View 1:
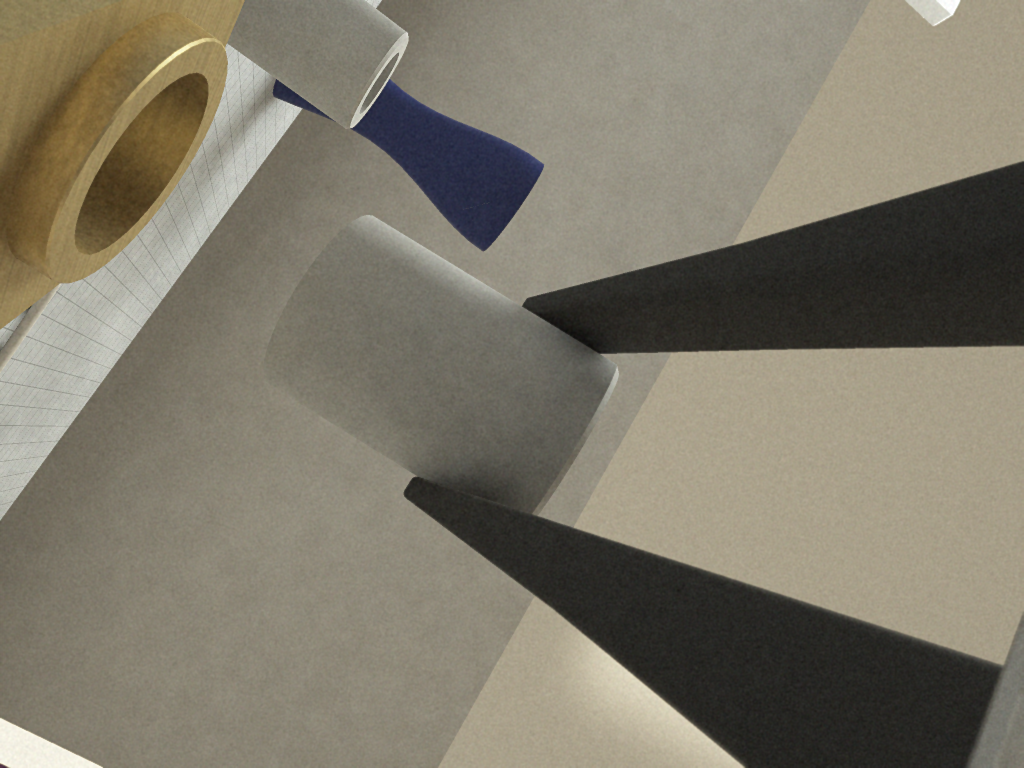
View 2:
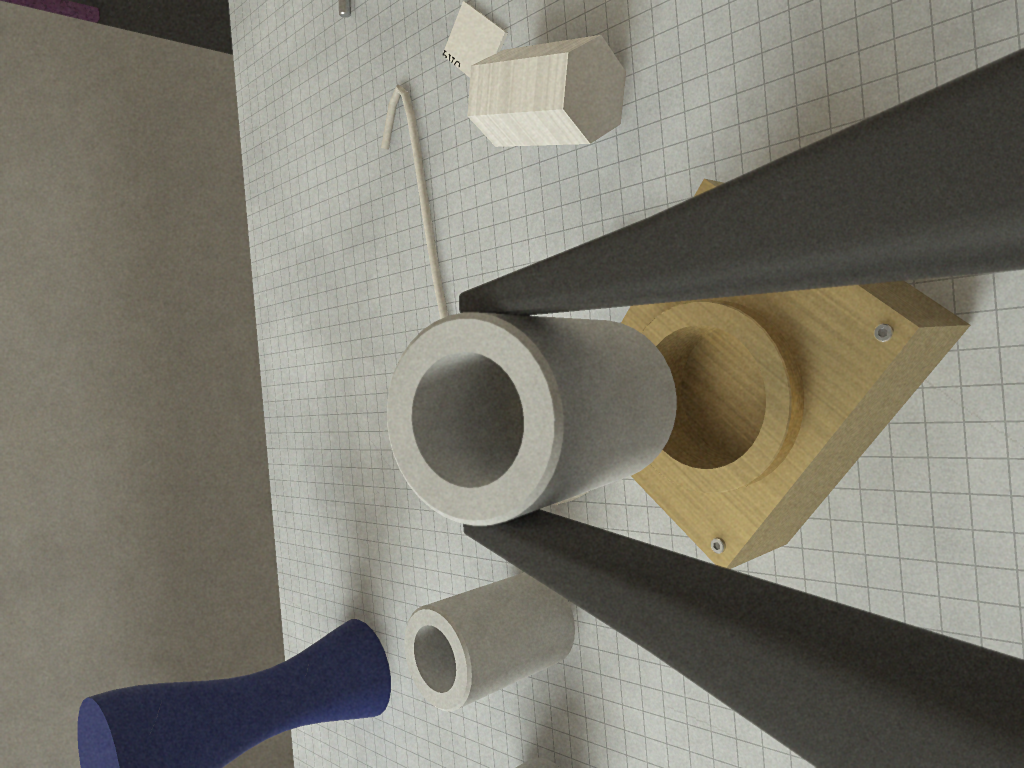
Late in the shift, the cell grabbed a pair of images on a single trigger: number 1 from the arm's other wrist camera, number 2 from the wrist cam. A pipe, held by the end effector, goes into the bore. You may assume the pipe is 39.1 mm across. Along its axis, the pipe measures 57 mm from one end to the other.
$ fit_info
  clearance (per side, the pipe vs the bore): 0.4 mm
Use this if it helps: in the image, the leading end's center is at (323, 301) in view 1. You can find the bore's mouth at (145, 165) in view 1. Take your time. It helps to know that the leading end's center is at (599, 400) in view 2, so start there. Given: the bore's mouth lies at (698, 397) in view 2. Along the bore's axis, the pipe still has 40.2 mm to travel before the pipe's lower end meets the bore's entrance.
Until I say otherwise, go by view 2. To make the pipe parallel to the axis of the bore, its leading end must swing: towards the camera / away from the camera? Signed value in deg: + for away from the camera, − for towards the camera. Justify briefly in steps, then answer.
If it were straight, the pipe would be seen about 39° from end-on
It's seen about 25° from end-on
Its rear end leans 39 - 25 = 14° towards the camera, so its leading end points away from the camera
Final answer: -14
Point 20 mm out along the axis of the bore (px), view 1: (240, 229)
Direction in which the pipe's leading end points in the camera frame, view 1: [-0.85, -0.52, 0.03]
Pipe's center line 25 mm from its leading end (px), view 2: (549, 407)
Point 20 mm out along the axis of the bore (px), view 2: (656, 403)
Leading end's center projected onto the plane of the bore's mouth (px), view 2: (691, 388)
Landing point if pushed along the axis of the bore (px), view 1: (139, 179)
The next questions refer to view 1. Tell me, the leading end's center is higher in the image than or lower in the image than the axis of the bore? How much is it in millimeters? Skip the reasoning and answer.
2.8 mm lower
